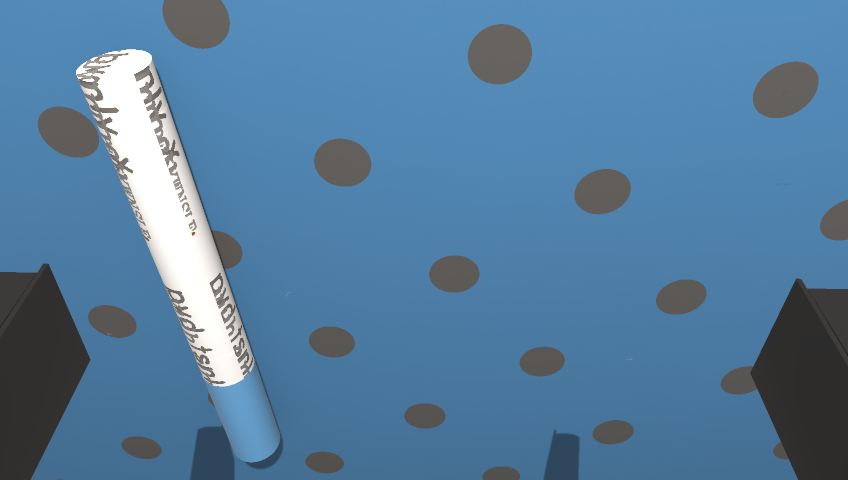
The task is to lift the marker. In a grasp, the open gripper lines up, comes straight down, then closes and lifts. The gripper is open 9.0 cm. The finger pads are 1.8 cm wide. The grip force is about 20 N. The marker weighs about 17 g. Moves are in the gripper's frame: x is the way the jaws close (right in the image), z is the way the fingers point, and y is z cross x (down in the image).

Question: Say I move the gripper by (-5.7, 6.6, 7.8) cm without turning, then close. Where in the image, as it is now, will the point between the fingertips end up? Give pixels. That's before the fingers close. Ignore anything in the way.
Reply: (214, 279)

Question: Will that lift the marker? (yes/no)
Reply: yes
